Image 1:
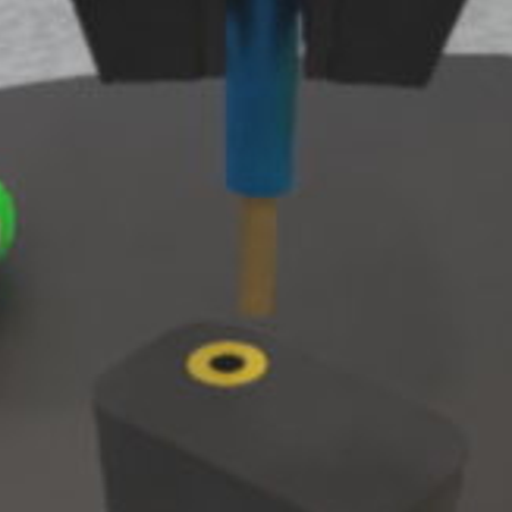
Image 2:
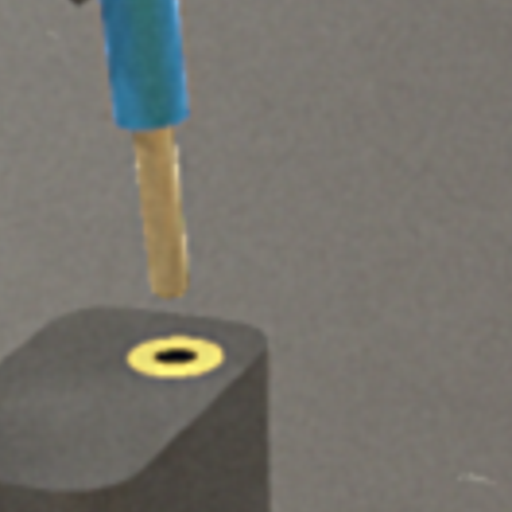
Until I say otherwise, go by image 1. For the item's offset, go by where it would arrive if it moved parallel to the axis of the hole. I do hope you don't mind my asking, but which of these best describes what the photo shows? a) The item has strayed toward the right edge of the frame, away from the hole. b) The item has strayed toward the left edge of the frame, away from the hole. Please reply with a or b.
a

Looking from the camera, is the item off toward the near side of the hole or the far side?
Near side

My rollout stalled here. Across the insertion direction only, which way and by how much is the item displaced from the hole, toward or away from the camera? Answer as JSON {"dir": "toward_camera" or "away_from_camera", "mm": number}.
{"dir": "toward_camera", "mm": 1}

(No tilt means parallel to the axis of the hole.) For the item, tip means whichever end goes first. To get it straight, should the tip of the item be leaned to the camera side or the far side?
Lean it 4° to the camera side.

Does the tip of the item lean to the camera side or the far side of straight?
It leans to the far side, by 4°.

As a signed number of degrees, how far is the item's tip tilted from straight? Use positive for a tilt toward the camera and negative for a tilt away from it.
-4°
